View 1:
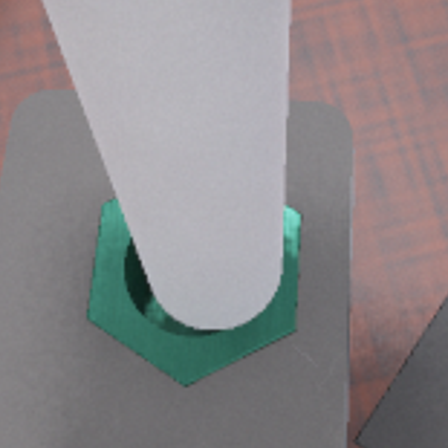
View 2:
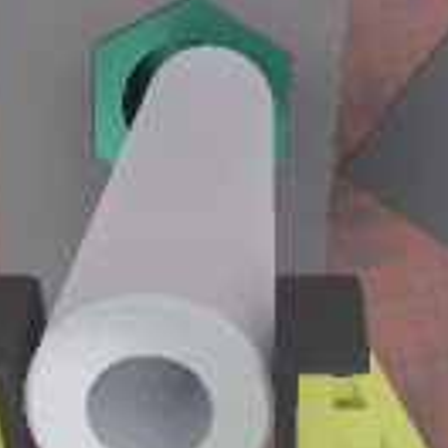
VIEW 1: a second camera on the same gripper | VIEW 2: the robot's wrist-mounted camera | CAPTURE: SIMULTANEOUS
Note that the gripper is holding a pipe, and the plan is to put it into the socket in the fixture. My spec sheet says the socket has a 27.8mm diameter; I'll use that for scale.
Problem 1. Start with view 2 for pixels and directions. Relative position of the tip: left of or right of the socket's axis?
right

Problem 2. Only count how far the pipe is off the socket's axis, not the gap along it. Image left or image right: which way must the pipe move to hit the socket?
Image left

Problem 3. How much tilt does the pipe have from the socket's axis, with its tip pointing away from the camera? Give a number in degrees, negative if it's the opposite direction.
+3

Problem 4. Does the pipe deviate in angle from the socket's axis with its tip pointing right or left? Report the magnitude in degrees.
0°
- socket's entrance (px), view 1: [195, 264]
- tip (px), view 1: [215, 263]
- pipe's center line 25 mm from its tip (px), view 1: [207, 216]
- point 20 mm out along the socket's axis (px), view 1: [185, 232]
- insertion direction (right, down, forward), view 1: [0.02, 0.40, 0.91]
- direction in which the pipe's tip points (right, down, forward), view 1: [0.00, 0.44, 0.90]
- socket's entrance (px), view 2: [191, 108]
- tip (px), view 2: [209, 109]
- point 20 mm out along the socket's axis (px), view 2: [182, 139]
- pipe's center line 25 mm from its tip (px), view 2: [202, 144]
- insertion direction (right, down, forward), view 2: [0.02, -0.46, 0.89]
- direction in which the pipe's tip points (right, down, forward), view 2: [0.00, -0.42, 0.91]
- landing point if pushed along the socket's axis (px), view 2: [209, 108]
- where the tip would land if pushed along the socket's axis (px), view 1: [215, 264]
